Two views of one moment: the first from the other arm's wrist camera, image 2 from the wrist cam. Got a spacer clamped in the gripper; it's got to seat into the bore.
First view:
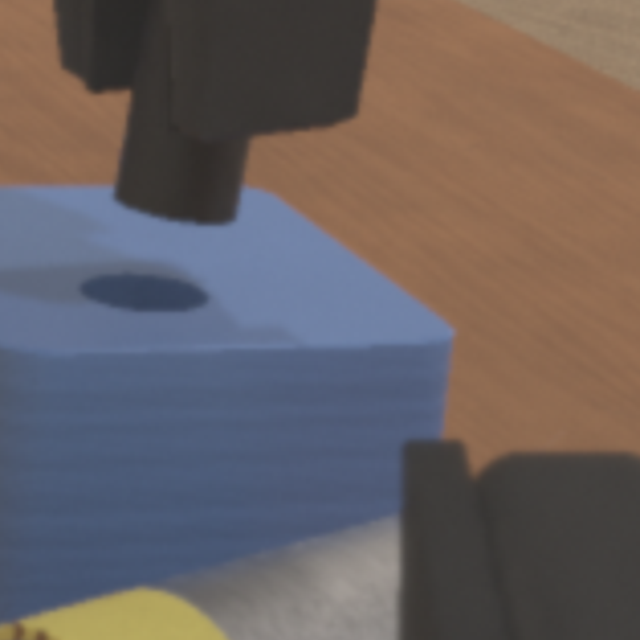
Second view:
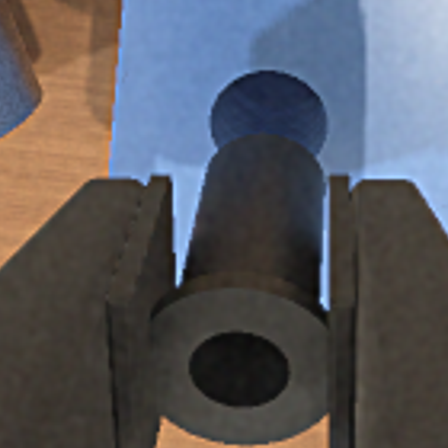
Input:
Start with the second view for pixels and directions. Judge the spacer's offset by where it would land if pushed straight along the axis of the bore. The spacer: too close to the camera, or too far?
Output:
Too far
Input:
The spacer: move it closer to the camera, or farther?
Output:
Closer
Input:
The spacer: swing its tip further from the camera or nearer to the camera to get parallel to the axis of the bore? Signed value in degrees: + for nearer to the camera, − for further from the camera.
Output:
-6
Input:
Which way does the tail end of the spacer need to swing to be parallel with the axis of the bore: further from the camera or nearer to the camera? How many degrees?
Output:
6 degrees nearer
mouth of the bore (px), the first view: [144, 292]
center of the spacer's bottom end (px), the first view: [174, 206]
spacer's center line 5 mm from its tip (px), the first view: [183, 157]
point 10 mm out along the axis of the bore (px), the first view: [152, 194]
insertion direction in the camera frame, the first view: [-0.08, 0.98, 0.20]
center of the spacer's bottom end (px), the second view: [265, 185]
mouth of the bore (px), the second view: [268, 125]
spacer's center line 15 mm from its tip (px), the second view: [251, 282]
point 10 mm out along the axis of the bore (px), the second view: [262, 169]
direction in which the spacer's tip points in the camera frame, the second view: [0.03, -0.45, 0.89]
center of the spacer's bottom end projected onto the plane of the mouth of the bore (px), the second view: [270, 146]
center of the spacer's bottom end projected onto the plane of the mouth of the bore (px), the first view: [167, 290]
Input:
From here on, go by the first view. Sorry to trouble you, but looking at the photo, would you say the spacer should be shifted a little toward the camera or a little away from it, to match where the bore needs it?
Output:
toward
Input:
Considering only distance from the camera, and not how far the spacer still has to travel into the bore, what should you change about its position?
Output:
Move it closer to the camera
